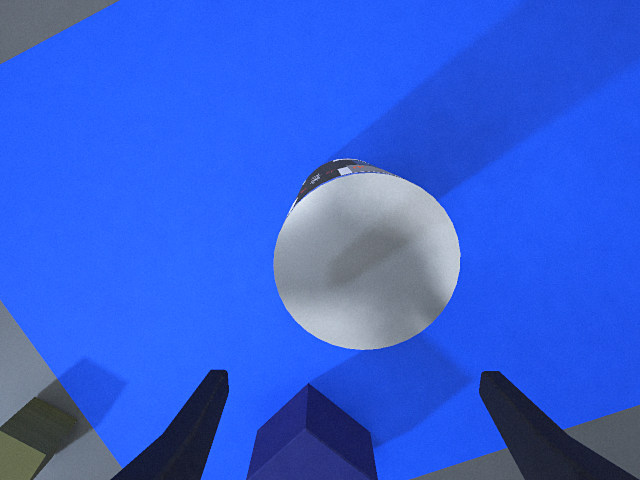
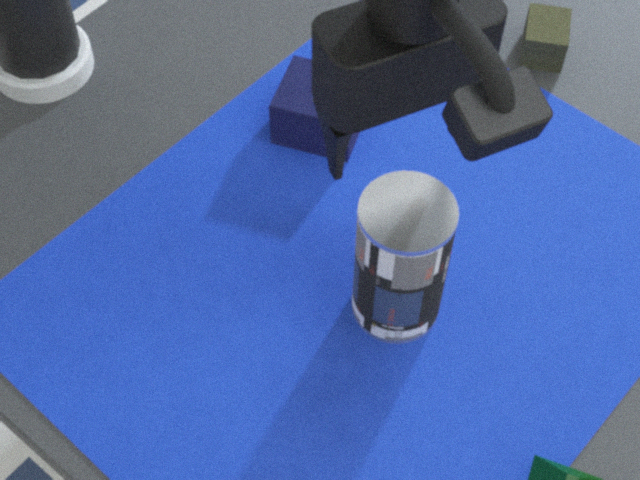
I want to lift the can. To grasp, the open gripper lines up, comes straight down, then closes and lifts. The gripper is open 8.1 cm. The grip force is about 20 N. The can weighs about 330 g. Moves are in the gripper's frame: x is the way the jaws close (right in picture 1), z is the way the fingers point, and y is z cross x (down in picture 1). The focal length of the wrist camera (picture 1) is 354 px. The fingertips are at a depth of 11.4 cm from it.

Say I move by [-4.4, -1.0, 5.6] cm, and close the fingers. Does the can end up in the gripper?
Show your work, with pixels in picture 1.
Open fingertips: [164, 286] and [337, 286]
Their height above the table: 8.7 cm
Way in: a finger hits the can at [342, 314].
Answer: No.

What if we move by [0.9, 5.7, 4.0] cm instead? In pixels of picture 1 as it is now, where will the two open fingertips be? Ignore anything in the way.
[278, 429] and [449, 430]

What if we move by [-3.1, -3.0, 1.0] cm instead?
[134, 281] and [382, 281]
